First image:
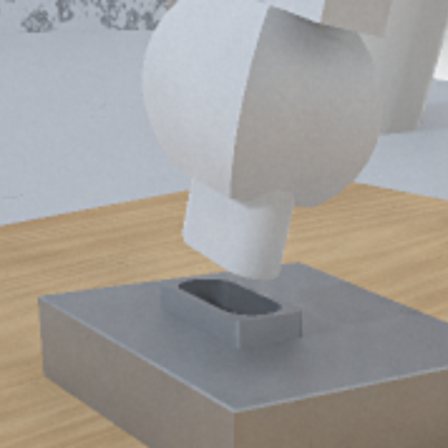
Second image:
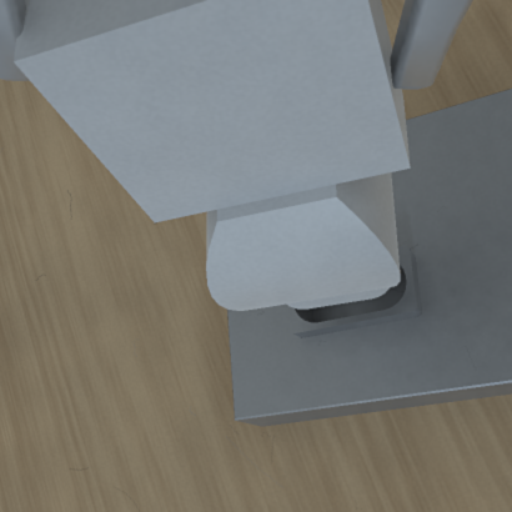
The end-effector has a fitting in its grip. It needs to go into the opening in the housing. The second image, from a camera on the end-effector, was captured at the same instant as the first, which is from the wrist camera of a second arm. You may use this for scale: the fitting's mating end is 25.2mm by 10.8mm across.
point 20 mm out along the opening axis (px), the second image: (317, 265)
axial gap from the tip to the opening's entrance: 7 mm
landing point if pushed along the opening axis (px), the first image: (228, 296)
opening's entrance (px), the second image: (347, 290)
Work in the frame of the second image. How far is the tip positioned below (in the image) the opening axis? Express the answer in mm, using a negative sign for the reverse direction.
0
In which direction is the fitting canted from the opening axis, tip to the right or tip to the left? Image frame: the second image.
left
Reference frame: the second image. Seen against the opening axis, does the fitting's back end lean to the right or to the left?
right
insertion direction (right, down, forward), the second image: [0.45, 0.15, 0.88]
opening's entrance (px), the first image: (229, 296)
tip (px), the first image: (228, 258)
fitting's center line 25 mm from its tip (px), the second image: (306, 224)
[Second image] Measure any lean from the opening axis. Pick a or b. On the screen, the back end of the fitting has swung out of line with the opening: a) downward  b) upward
b
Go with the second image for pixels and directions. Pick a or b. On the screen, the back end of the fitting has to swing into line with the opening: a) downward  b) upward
a
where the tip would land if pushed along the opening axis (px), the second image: (347, 291)
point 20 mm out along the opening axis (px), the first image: (229, 189)
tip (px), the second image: (337, 282)
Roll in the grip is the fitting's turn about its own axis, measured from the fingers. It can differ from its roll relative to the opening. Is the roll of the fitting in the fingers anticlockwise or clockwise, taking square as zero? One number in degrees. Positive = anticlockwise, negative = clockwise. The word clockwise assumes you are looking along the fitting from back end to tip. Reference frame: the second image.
0
